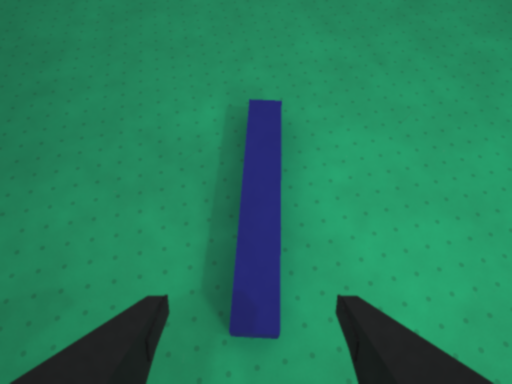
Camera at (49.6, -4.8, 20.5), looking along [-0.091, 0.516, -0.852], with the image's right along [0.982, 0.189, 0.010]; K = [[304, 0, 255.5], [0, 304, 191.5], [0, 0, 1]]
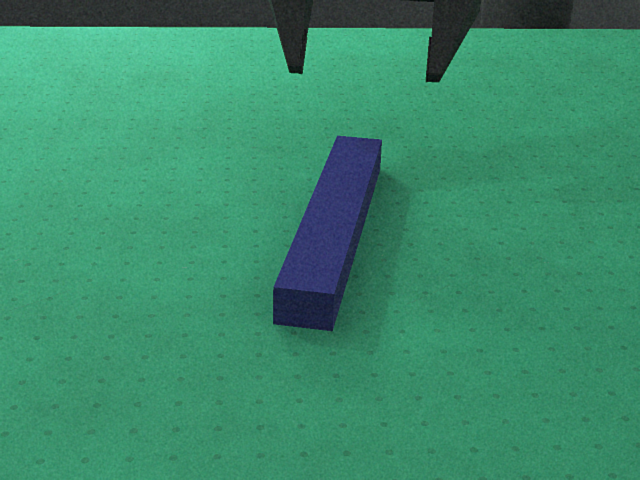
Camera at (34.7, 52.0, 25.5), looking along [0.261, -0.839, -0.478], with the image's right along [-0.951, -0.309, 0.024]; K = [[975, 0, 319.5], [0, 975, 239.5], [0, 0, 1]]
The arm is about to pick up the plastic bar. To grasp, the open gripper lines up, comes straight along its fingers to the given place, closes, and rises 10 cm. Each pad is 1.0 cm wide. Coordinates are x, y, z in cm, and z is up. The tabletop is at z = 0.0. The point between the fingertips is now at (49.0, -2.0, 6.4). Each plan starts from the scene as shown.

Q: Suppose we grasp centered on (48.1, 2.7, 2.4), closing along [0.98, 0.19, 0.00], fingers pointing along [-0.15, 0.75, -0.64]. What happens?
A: It slips out as the fingers close.

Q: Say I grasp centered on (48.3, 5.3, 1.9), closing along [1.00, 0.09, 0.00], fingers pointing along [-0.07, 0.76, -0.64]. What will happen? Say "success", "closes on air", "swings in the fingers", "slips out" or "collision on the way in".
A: success

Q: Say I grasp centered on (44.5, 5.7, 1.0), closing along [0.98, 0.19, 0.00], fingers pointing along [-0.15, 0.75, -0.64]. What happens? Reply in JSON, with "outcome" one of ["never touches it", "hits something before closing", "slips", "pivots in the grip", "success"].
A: {"outcome": "hits something before closing"}

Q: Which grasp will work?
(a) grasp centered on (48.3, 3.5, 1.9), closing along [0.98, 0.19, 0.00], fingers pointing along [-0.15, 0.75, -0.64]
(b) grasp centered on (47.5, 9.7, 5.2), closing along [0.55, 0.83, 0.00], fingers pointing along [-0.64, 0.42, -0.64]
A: (a)

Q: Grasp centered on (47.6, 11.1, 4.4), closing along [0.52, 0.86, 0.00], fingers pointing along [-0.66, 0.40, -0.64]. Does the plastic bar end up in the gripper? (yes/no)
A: no

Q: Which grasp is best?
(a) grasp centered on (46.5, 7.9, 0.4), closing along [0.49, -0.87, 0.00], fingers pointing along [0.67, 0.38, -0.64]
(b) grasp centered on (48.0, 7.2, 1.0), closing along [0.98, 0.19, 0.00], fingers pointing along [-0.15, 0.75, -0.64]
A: (b)

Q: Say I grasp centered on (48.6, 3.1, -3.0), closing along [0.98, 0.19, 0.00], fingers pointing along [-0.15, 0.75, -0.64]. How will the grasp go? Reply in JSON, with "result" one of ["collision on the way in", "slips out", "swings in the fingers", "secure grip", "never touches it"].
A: {"result": "collision on the way in"}

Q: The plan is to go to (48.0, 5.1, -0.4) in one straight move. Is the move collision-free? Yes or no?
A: No
